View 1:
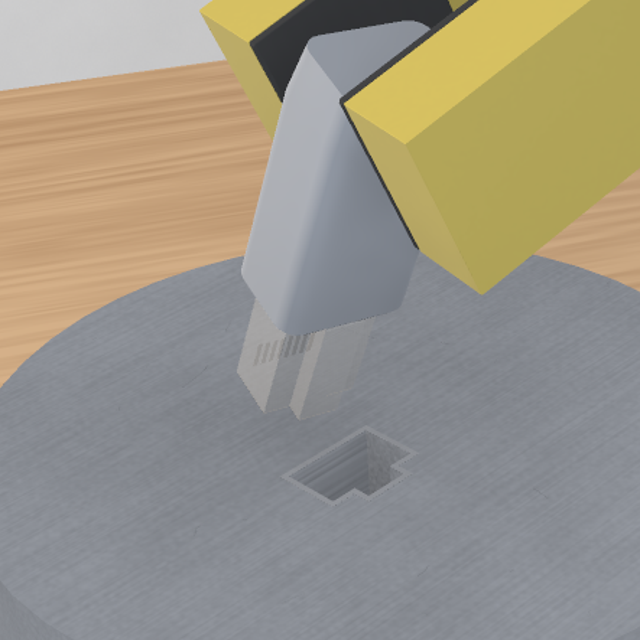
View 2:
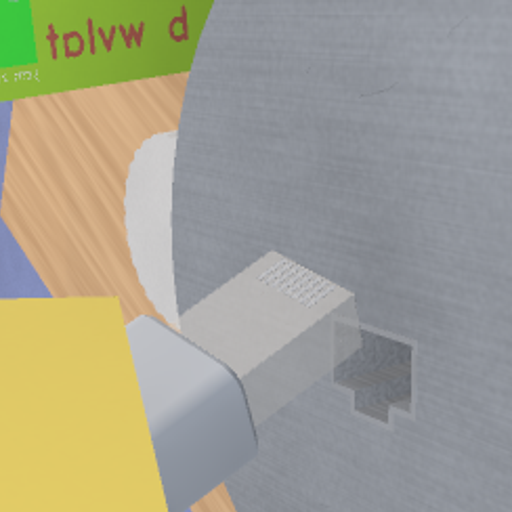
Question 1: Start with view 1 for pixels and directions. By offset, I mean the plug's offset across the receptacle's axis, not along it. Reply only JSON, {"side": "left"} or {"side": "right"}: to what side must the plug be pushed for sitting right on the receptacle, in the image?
{"side": "right"}

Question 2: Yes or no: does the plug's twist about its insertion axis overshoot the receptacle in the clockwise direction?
Yes

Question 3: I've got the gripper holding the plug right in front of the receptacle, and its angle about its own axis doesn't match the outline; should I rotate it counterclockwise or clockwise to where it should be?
Rotate it 13° counterclockwise.

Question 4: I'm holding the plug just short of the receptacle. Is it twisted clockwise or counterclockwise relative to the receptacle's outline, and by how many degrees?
Clockwise, 13 degrees.

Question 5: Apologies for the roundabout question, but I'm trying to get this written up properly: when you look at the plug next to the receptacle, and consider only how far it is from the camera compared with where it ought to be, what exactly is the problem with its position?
It's too far from the camera

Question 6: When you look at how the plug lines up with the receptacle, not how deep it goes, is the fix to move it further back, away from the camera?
No

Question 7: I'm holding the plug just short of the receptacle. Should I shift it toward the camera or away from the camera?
I should shift it toward the camera.

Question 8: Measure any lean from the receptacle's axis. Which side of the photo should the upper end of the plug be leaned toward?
The left.

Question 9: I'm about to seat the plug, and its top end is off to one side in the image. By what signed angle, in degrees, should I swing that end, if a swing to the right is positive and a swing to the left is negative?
-14°

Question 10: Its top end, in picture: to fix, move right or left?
left

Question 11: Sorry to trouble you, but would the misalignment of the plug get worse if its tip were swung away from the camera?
Yes

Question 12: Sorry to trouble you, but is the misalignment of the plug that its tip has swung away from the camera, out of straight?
Yes

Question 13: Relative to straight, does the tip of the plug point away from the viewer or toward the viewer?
away
